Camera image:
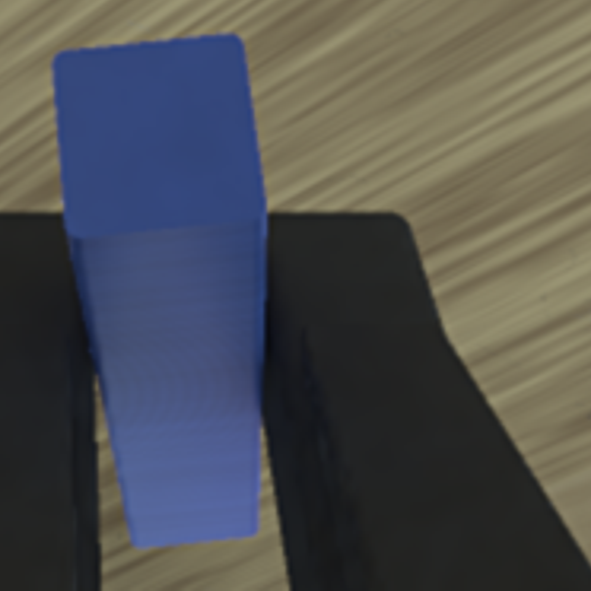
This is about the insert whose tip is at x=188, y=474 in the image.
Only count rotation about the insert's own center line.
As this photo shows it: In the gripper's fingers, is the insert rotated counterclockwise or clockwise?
Counterclockwise

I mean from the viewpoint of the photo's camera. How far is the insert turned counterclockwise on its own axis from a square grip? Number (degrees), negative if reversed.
4.5
